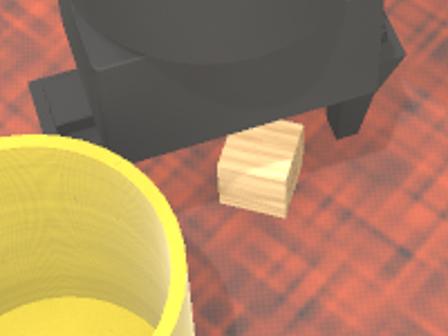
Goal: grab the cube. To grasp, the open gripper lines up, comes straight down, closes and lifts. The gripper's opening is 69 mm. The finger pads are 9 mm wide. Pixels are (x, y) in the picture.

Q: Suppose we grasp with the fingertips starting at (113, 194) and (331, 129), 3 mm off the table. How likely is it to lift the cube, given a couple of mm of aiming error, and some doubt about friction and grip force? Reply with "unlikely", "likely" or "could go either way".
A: could go either way
